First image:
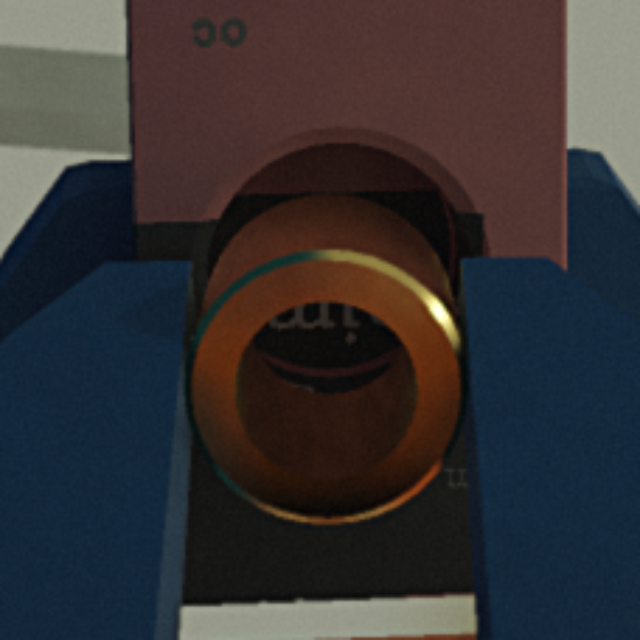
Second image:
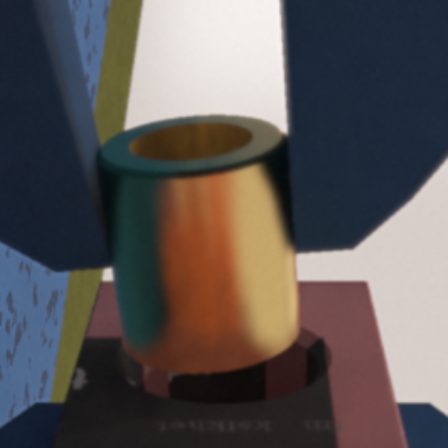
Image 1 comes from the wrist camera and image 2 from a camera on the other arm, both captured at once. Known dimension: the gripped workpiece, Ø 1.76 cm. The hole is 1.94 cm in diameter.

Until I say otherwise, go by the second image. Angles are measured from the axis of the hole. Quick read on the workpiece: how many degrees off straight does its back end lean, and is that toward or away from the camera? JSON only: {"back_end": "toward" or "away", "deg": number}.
{"back_end": "toward", "deg": 2}
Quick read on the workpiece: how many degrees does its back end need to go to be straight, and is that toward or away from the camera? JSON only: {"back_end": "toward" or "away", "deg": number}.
{"back_end": "away", "deg": 2}
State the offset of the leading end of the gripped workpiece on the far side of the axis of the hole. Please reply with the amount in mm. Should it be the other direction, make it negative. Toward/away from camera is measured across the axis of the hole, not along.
-2.1
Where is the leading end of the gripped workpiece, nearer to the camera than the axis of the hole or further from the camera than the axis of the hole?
nearer
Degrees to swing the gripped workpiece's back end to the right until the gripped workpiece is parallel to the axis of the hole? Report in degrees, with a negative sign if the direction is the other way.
5
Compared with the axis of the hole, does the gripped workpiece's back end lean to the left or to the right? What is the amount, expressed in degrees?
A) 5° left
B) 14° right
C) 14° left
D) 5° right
A
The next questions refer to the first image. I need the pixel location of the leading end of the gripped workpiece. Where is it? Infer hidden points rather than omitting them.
(329, 316)
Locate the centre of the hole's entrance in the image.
(340, 278)
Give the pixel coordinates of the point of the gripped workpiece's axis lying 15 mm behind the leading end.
(326, 373)
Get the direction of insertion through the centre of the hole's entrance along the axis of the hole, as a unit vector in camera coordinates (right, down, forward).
[-0.06, -0.17, 0.98]
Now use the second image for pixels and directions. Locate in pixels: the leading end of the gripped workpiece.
(211, 331)
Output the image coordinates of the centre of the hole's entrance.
(223, 355)
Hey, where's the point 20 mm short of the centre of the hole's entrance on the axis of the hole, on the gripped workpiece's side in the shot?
(221, 160)
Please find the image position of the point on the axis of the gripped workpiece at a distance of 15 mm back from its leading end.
(195, 184)
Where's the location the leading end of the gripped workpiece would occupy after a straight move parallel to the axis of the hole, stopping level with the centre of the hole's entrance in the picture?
(211, 364)
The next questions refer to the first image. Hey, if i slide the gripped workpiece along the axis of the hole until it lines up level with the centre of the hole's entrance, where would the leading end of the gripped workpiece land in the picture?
(325, 307)
